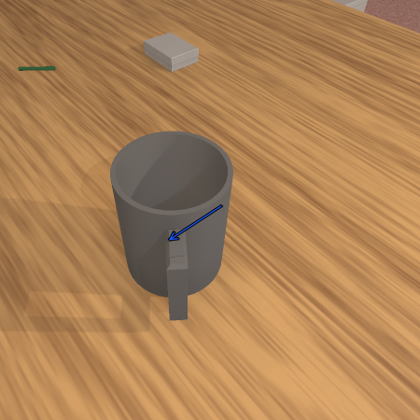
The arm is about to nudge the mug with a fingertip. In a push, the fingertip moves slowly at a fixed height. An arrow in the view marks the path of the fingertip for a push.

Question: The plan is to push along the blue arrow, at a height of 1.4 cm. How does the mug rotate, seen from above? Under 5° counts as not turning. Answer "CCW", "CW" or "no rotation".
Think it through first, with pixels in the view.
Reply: The push goes from (221, 206) to (169, 239).
In the view, it goes mostly left.
The center of mass is at (174, 229). Projected to the push's height, it's at (174, 250).
The push's line passes above the center of mass.
Pushing left, above the center of mass, turns it counterclockwise.
Answer: CCW
